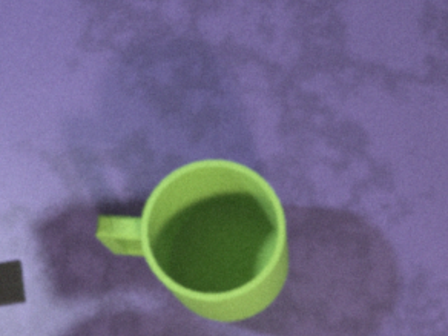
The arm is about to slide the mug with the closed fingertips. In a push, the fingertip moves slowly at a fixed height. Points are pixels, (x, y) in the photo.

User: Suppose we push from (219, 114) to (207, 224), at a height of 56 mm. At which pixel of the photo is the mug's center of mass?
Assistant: (211, 247)

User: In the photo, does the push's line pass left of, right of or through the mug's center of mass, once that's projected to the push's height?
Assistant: Through it

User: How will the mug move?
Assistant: It slides along with almost no turn.
